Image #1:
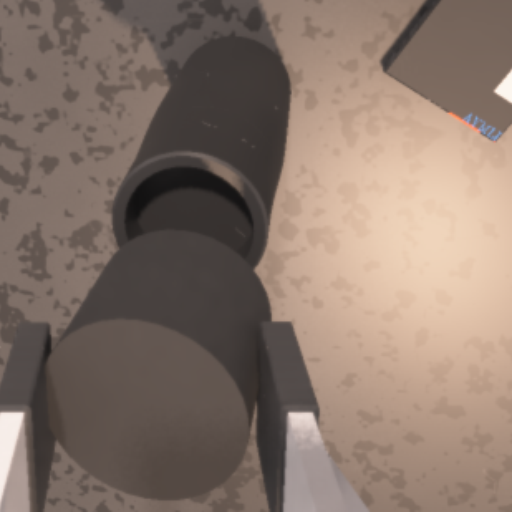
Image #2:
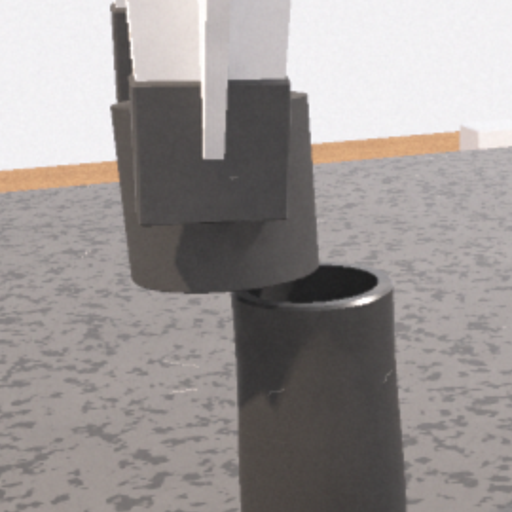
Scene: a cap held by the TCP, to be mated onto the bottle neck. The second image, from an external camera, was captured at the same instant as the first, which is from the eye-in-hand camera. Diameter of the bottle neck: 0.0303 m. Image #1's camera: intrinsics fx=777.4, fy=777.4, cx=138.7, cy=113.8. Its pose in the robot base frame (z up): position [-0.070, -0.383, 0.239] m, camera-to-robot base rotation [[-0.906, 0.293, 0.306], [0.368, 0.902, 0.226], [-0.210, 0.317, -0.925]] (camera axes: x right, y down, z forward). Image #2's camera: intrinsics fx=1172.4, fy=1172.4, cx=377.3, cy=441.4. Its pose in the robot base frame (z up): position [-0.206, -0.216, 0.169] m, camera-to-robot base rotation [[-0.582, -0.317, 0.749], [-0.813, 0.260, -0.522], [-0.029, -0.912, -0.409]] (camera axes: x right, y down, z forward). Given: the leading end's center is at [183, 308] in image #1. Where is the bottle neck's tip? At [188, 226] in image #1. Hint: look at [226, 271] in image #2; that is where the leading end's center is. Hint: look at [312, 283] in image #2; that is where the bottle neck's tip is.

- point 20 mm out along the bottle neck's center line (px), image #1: [169, 281]
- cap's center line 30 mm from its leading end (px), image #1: [141, 412]
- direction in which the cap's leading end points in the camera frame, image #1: [0.27, -0.32, 0.91]
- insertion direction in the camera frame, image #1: [0.21, -0.32, 0.92]
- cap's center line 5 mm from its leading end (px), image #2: [223, 244]
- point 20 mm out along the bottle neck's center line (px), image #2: [306, 174]
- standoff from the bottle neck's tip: 3.7 mm
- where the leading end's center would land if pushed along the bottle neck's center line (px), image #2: [227, 290]
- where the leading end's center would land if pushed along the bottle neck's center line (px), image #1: [186, 298]
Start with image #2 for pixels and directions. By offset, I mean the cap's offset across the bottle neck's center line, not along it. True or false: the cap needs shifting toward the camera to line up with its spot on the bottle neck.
False
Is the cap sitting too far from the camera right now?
No
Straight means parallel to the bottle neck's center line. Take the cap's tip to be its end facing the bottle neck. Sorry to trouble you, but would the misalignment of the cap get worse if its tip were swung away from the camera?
No
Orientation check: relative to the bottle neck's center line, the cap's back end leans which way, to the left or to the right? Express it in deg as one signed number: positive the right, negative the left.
-1
